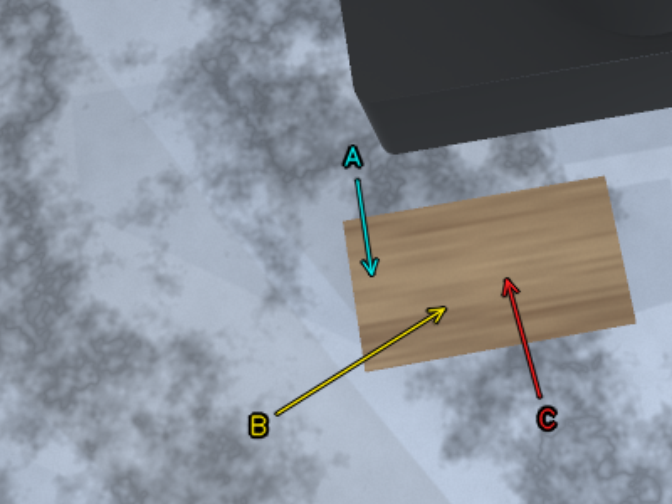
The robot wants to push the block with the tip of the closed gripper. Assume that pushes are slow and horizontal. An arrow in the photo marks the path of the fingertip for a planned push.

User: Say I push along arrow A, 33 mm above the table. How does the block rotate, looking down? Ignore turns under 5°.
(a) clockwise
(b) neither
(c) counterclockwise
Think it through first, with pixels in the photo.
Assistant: The push goes from [357, 180] to [371, 274].
In the photo, it goes mostly down.
The center of mass is at [485, 280].
The push's line passes left of the center of mass.
Pushing down, left of the center of mass, turns it counterclockwise.
Answer: c
